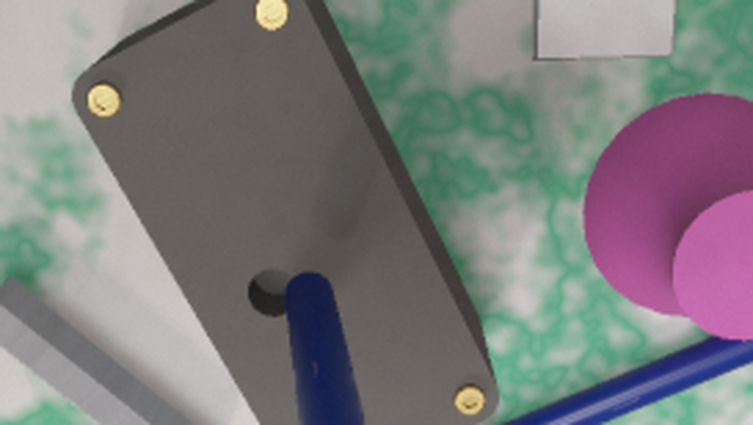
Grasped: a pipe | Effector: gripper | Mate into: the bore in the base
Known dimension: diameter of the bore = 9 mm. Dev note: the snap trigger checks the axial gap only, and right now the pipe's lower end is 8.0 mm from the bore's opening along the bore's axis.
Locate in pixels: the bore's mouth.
(273, 293)
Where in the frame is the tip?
(309, 295)
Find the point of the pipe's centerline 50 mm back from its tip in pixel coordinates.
(327, 399)
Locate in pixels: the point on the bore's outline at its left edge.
(248, 289)
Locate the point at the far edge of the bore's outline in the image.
(269, 316)
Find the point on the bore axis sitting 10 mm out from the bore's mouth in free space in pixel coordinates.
(269, 312)
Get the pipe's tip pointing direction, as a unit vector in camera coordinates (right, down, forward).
[-0.09, -0.34, 0.94]
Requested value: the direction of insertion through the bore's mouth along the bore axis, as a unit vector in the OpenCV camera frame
[0.00, -0.39, 0.92]
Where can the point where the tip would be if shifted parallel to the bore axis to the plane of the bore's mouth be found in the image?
(310, 280)
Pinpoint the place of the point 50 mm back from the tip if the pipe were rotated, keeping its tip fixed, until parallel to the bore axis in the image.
(295, 419)
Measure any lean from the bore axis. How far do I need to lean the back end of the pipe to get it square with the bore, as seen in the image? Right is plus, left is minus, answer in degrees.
-4.4°
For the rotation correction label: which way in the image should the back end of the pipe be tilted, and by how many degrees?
Left, 4.4°
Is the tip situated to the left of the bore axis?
no
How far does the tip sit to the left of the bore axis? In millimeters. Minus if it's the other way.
-6.3
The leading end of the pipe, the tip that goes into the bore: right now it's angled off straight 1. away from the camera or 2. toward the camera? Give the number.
1
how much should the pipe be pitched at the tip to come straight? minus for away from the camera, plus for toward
+4.0°
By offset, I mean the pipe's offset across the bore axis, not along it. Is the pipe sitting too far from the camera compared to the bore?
No
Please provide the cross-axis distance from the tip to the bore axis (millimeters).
7.2 mm
